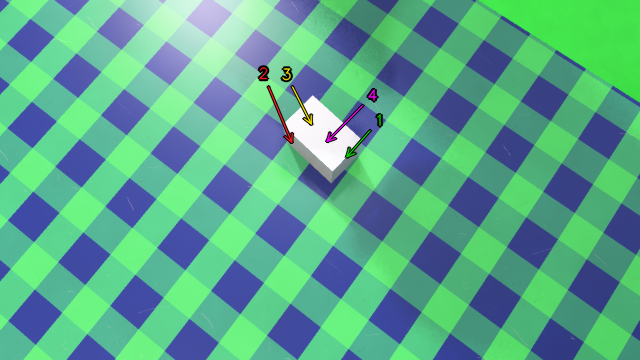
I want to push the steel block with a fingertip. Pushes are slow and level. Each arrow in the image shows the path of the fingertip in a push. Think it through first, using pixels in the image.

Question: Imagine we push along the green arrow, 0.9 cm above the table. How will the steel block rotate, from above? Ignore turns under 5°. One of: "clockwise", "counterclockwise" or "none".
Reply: Center of mass: (322, 141)
Path: (370, 130) to (346, 156)
Looking along the push, its line passes 1.7 cm left of the center of mass.
Pushing on the left turns it clockwise.
Answer: clockwise
